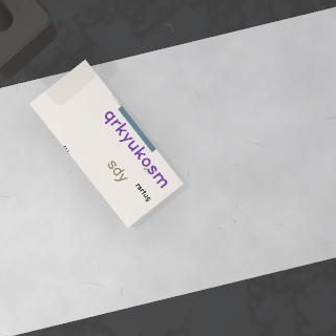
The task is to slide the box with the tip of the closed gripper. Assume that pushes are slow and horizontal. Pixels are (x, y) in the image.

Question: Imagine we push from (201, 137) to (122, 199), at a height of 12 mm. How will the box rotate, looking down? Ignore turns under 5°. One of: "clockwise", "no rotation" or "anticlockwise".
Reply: clockwise
